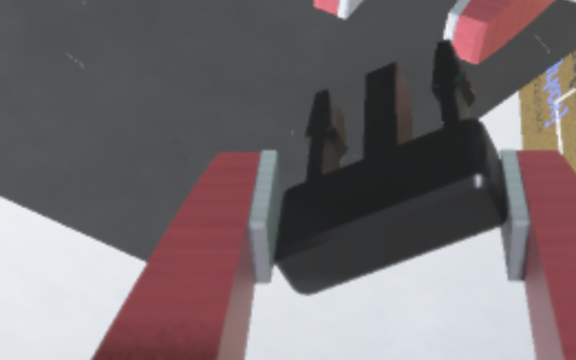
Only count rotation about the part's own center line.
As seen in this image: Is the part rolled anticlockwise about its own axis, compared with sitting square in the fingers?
yes
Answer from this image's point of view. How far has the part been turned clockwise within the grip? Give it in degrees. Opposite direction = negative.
-25
